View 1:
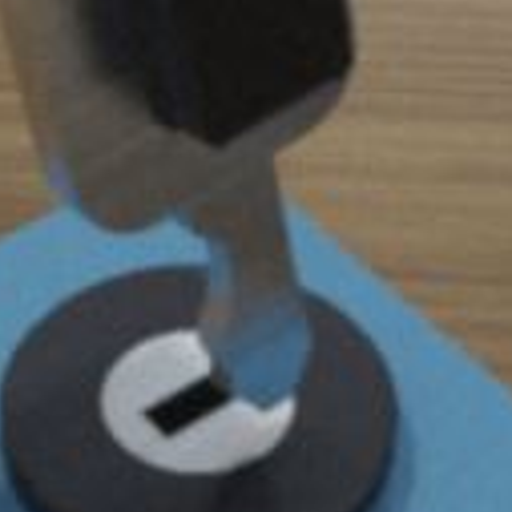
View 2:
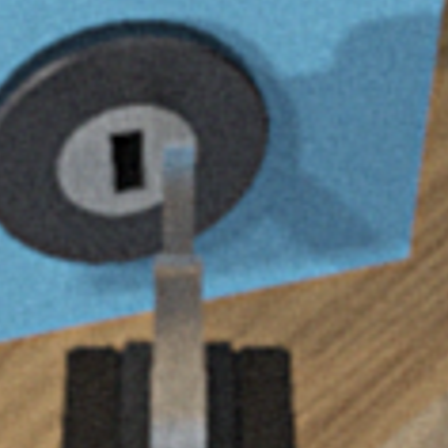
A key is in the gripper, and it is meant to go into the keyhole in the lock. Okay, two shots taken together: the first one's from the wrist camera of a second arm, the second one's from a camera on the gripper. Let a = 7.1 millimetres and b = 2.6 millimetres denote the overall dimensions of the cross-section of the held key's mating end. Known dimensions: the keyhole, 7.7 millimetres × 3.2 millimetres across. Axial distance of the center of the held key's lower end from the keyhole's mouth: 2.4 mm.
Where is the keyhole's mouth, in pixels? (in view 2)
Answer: (127, 161)
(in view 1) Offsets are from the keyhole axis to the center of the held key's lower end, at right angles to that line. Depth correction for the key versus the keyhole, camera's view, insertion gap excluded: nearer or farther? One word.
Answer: farther
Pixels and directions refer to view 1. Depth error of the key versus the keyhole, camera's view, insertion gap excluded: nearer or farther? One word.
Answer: nearer
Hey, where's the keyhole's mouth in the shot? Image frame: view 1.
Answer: (197, 401)
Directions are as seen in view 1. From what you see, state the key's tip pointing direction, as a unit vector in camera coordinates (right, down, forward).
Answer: [0.23, 0.71, 0.67]
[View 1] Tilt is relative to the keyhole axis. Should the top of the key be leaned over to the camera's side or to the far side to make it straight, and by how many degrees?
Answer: To the camera's side, 8.2 degrees.
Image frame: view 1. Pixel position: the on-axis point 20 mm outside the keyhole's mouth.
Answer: (204, 186)
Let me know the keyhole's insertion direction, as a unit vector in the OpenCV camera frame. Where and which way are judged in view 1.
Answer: [0.03, 0.61, 0.79]
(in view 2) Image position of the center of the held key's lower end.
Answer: (178, 150)
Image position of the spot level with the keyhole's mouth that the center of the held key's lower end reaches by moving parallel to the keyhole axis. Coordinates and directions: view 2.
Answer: (172, 133)
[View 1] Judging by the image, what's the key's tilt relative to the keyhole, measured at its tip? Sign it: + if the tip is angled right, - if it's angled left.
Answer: 12.3°
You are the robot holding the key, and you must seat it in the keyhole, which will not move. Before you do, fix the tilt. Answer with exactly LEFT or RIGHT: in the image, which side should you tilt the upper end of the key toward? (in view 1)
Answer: RIGHT
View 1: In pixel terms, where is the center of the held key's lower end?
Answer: (265, 398)
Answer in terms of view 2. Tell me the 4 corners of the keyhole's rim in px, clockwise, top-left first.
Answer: (108, 133), (142, 127), (146, 188), (113, 195)
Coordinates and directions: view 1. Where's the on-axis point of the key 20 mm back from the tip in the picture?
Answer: (211, 153)
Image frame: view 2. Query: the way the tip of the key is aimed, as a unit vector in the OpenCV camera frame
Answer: [0.00, -0.78, 0.62]
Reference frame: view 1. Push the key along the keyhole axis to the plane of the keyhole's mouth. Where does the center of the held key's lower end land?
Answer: (264, 421)
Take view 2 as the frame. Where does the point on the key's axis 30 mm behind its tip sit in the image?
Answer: (178, 429)
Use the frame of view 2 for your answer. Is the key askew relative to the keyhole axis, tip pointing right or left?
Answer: right
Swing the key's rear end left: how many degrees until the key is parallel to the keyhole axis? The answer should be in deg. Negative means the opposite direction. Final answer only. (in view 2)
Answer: -14.7
